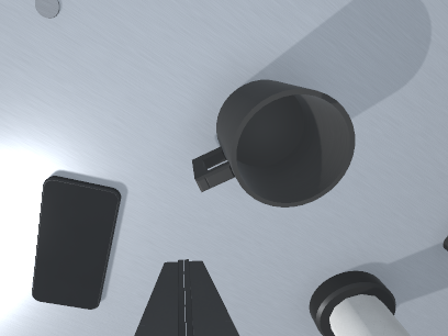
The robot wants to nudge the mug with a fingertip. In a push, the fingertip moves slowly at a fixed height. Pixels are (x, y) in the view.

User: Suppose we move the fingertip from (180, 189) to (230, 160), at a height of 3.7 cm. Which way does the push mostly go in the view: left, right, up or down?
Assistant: right

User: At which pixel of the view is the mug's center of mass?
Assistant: (265, 138)

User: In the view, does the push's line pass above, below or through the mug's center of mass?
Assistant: Through it

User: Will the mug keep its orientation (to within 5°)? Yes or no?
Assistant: Yes
